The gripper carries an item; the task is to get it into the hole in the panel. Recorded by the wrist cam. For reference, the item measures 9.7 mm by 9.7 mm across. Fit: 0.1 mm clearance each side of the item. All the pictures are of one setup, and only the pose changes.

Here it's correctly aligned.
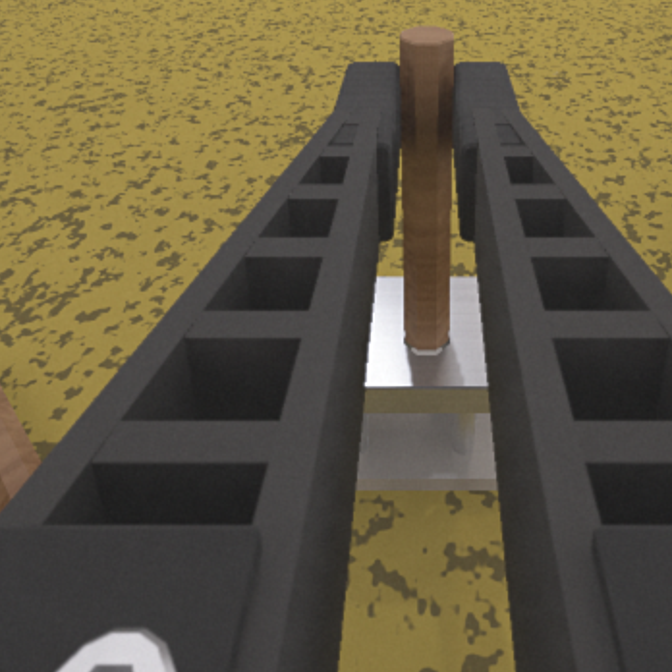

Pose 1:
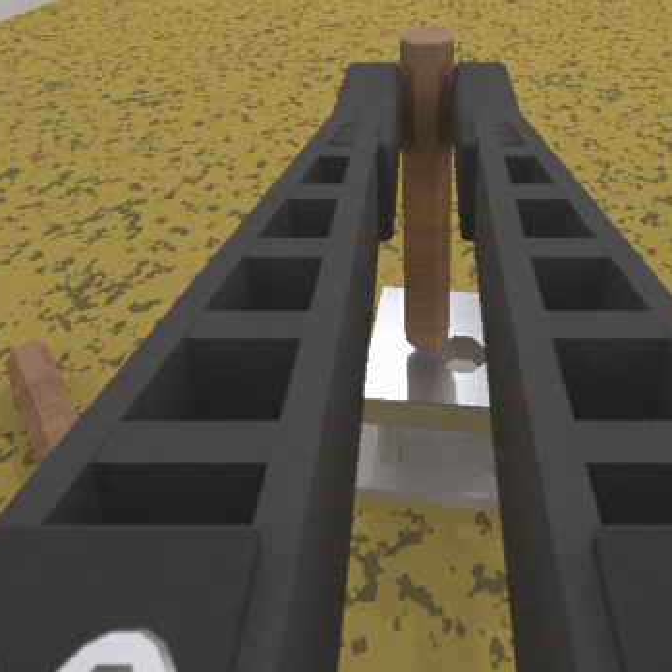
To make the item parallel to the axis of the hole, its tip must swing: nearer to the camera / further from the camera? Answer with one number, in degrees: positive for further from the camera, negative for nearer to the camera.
0

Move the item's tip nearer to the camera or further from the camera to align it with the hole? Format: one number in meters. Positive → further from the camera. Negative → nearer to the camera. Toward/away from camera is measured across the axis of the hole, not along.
-0.0010

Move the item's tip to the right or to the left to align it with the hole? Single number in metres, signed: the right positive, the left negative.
0.0078
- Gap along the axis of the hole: 0.0043 m

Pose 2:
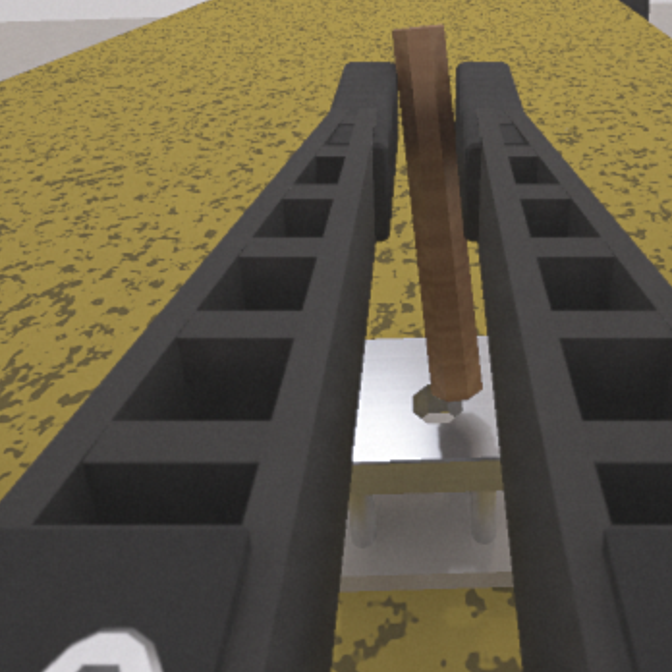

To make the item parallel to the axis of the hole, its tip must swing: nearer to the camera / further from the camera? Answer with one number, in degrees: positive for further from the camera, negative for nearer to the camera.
11

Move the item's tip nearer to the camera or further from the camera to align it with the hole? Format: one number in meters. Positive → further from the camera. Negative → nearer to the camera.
0.0028

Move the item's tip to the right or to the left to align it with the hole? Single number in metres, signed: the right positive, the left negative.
-0.0039
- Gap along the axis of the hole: 0.0060 m

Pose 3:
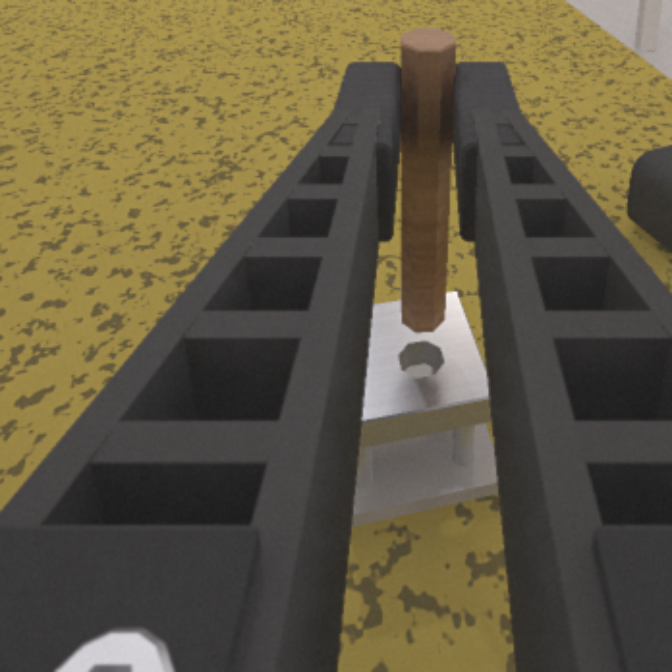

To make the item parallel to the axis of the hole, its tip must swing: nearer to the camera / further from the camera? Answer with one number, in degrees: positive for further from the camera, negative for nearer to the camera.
-6

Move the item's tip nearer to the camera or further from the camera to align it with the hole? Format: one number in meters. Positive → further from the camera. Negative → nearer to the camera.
-0.0038

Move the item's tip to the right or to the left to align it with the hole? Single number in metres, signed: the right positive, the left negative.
-0.0004
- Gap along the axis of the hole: 0.0086 m

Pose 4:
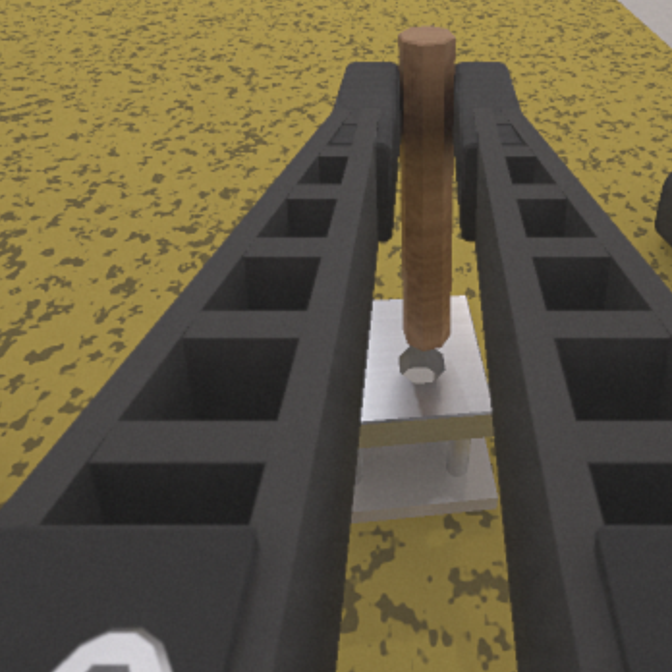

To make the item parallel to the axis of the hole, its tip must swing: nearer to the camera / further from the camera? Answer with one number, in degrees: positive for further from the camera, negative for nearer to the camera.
1

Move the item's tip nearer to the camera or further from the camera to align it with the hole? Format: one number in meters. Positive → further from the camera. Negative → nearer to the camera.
-0.0025

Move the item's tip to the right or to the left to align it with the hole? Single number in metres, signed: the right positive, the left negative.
-0.0007
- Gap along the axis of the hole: 0.0059 m

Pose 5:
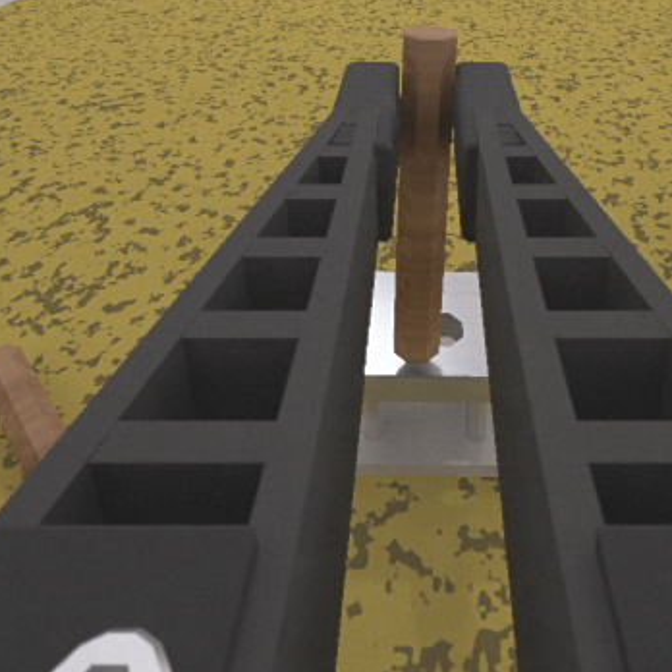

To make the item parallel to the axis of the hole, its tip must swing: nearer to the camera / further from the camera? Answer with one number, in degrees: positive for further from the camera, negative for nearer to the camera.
4

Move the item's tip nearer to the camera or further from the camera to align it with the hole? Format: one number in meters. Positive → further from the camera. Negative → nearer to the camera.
0.0093

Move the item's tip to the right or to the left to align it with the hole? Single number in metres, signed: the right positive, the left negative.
0.0056
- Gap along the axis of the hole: 0.0043 m

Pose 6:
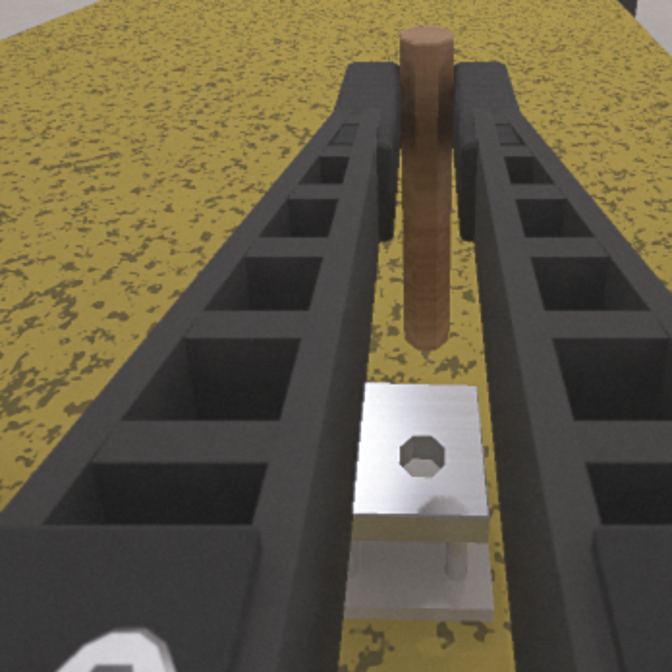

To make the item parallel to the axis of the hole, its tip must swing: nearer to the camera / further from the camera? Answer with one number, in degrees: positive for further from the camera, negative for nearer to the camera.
-3

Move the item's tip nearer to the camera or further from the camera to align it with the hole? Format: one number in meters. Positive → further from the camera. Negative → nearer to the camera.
-0.0081
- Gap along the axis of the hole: 0.0251 m

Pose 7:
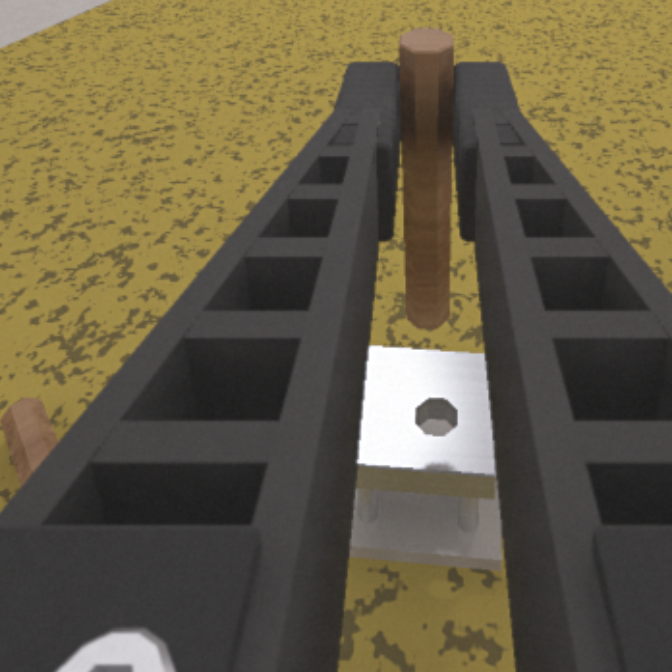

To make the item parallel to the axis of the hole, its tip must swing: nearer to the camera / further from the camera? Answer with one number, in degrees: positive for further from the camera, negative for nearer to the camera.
-7

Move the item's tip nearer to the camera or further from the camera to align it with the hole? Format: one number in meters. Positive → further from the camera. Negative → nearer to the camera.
-0.0061

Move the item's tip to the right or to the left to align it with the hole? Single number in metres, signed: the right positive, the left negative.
0.0020
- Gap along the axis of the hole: 0.0245 m
